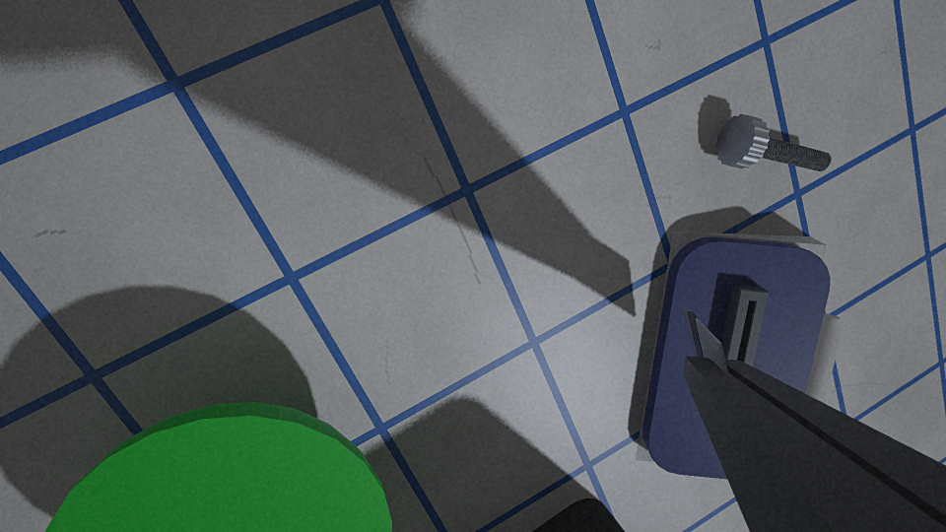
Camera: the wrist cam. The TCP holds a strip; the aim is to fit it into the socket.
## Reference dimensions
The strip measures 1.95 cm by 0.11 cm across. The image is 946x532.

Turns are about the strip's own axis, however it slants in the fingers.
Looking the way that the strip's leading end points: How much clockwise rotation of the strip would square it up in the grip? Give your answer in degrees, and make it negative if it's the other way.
21.5
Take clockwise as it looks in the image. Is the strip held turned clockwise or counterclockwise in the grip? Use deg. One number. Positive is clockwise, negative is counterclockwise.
-21.5
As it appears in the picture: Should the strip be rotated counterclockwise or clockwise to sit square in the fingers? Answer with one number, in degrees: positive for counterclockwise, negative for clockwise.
-21.5
